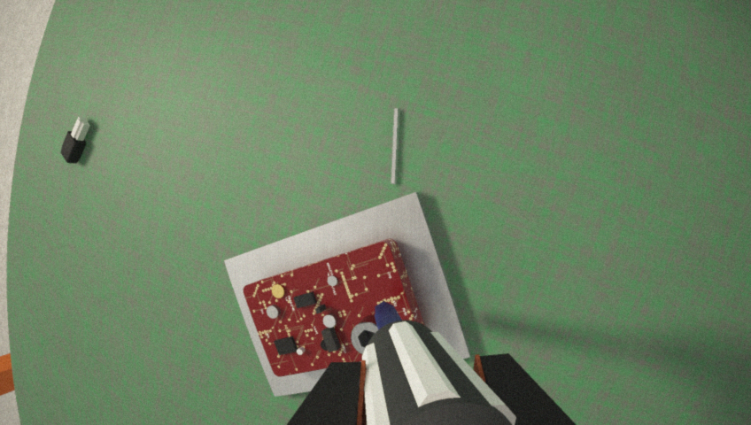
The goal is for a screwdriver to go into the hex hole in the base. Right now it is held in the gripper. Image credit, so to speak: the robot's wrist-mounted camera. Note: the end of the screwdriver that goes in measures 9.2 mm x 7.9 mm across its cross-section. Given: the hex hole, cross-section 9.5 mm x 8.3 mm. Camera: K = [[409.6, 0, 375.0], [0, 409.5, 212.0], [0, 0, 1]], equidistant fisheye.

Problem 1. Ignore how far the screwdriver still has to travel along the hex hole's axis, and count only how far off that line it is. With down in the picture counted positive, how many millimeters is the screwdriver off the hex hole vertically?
-15 mm
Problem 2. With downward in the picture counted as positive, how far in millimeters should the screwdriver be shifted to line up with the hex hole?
+15 mm
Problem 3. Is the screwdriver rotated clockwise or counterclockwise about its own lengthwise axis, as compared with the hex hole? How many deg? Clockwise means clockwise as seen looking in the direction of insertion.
16.2° clockwise
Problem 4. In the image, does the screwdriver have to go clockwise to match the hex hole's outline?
No.
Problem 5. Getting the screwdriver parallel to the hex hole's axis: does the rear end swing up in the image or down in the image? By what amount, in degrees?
6.4° down
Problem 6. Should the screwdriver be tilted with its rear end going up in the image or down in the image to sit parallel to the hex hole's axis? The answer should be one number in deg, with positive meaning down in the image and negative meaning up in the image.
6.4
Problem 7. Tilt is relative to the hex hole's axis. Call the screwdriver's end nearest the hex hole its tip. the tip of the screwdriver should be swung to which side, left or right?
right
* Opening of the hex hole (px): [367, 339]
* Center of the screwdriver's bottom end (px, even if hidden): [384, 311]
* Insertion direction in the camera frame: [0.26, -0.05, 0.96]
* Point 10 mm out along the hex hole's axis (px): [361, 347]
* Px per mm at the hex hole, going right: 2.2
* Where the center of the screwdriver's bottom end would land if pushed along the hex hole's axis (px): [385, 309]
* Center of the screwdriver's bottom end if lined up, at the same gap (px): [366, 341]
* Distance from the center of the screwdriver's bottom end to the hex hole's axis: 17 mm
